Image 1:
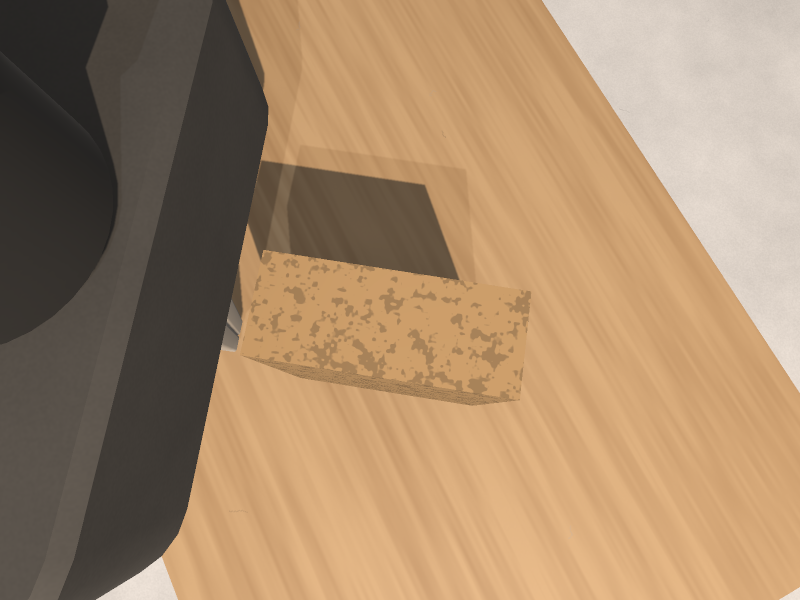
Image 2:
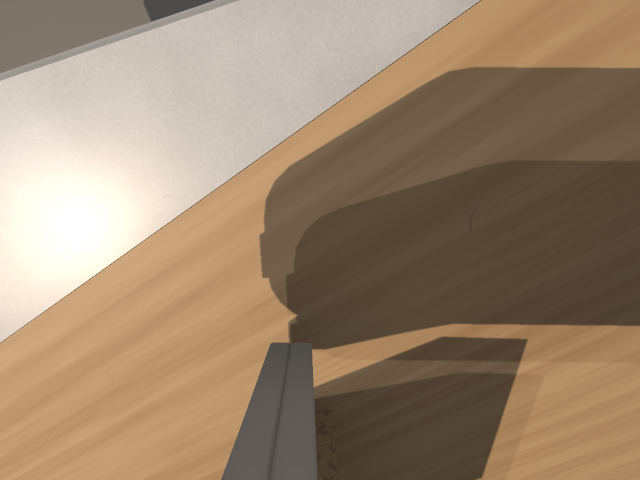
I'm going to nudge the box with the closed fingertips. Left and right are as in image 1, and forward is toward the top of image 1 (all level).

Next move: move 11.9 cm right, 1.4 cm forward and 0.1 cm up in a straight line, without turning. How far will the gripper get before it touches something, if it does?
About 0.6 cm
